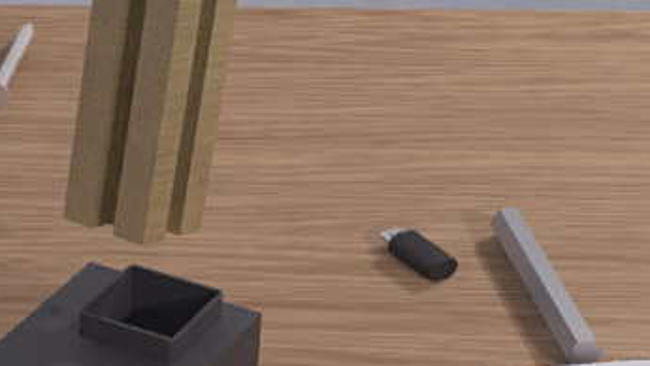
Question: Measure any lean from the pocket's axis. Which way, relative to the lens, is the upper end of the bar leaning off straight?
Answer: Away from the lens
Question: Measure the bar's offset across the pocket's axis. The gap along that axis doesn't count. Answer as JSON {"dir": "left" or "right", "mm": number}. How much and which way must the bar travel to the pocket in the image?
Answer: {"dir": "right", "mm": 6.6}
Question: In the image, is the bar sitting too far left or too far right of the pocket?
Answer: Left
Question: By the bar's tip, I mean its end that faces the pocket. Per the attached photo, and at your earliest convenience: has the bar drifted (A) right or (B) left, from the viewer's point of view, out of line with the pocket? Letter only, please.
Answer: B
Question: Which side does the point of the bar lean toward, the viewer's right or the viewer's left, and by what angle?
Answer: The viewer's left, 7°
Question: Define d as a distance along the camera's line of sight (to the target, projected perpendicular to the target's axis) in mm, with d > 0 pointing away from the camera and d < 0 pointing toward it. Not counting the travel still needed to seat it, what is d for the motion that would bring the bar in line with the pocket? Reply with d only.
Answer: -17.0
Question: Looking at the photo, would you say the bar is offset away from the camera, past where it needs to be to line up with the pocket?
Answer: Yes
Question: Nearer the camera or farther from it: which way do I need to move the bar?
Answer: Nearer the camera.
